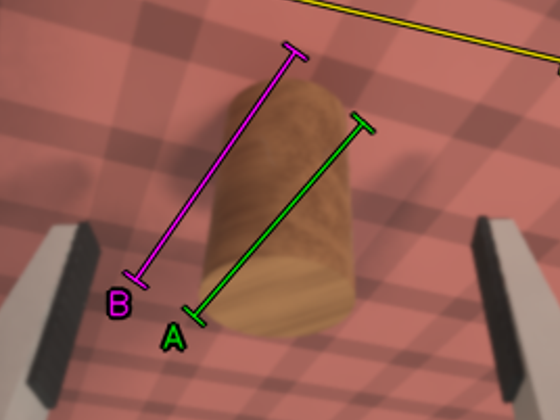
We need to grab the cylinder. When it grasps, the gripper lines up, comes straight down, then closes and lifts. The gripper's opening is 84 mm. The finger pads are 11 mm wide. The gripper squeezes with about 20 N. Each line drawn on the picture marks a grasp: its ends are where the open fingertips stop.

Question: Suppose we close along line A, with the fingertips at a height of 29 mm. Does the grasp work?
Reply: Yes.
